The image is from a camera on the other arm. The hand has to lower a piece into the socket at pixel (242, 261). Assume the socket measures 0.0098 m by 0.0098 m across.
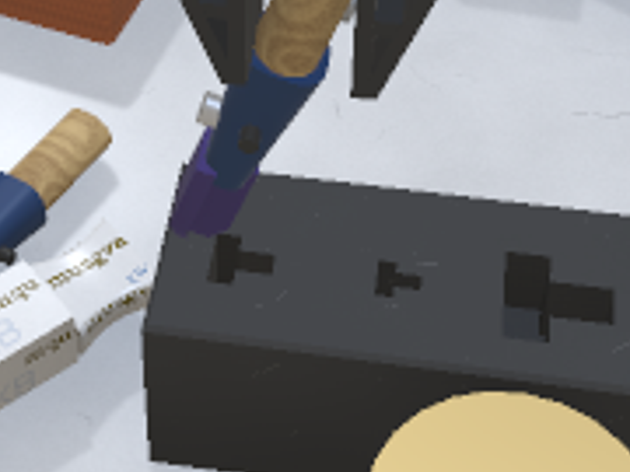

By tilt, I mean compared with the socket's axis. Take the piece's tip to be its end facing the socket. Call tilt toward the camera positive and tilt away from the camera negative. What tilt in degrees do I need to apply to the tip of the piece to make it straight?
+2.2°
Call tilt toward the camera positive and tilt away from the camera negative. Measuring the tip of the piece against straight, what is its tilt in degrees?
-2.2°
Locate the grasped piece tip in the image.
(194, 228)
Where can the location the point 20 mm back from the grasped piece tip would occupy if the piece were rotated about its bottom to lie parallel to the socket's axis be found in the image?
(191, 133)
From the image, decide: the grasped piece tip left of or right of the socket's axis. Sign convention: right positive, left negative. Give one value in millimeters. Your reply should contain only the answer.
-7.2
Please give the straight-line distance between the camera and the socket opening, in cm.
26.3 cm
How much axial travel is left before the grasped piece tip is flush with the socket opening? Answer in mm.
17.5 mm
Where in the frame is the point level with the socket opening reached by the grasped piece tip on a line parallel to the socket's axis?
(196, 302)
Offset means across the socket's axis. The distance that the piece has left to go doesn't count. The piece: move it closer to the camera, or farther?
Farther
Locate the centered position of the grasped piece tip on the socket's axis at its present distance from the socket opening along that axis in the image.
(242, 186)
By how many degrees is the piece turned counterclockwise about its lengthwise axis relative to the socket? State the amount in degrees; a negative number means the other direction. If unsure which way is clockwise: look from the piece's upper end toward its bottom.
0.0
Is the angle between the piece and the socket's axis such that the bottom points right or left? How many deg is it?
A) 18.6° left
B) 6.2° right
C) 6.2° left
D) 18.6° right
A
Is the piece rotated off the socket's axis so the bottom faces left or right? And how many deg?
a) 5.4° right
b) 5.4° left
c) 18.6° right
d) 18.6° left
d
